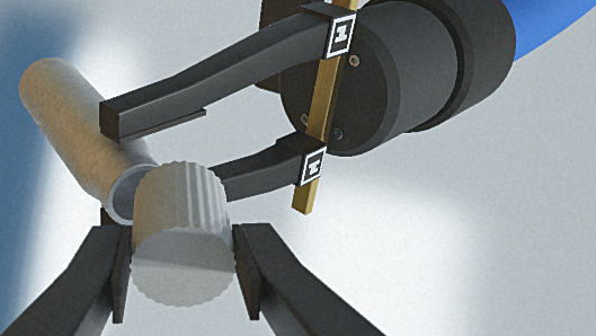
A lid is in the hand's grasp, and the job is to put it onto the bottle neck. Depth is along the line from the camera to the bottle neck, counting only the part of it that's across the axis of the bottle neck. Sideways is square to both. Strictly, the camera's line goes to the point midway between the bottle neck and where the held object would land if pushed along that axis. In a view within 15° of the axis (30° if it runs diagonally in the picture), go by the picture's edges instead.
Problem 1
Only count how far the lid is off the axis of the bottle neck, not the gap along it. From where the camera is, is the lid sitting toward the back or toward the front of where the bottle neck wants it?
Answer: back

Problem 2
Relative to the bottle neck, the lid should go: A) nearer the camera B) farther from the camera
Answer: A

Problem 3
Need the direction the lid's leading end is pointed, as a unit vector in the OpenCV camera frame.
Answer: [-0.05, -0.55, 0.84]

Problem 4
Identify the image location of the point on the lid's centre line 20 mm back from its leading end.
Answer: [182, 242]

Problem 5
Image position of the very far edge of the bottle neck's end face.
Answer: [156, 214]

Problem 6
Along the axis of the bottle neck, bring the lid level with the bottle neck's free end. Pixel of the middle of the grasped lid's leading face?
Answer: [168, 187]

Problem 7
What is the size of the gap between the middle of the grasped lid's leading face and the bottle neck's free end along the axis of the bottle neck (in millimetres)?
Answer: 7.5

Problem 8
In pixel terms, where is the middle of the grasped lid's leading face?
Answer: [180, 199]

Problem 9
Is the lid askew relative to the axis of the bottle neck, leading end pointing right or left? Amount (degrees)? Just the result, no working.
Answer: 22° right

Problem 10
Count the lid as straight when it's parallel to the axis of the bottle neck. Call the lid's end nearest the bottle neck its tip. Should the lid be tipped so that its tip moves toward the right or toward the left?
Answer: Its tip should move toward the left.

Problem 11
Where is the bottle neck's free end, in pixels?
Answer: [139, 195]

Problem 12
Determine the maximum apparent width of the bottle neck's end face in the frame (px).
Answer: 68

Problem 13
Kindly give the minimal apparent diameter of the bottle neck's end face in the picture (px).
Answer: 51

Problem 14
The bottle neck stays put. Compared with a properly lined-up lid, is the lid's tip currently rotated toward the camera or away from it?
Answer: The tip is rotated 15° away from the camera.

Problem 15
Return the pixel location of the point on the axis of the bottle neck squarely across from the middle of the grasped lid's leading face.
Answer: [150, 209]

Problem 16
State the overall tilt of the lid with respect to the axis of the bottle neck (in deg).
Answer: 26
